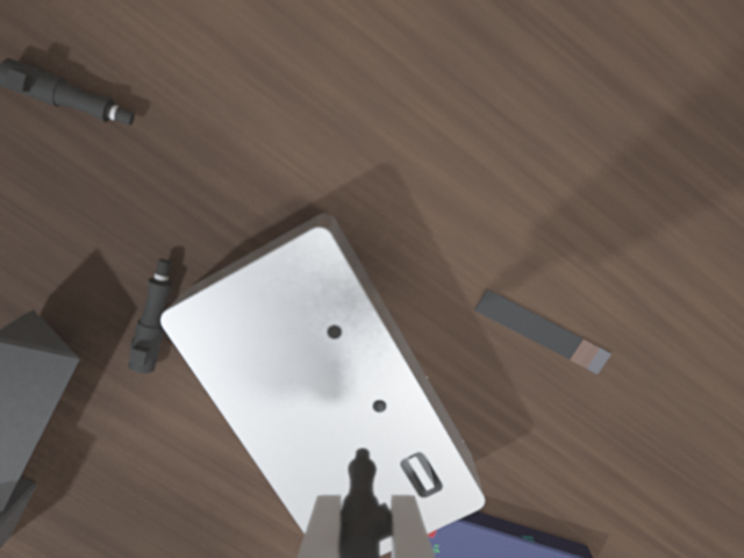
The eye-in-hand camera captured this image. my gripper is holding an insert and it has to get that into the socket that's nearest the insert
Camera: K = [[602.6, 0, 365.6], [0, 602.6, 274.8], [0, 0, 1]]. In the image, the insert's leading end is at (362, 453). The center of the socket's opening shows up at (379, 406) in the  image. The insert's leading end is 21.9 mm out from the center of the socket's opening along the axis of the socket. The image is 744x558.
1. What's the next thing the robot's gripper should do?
Shift the insert 4 mm right and 1 mm closer to the camera. Then push it straight in.
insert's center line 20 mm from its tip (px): (360, 507)
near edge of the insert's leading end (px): (362, 446)
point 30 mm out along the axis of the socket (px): (382, 469)
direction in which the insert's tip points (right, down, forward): [0.01, -0.26, 0.97]
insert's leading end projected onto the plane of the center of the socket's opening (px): (363, 410)
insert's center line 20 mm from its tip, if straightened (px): (362, 507)
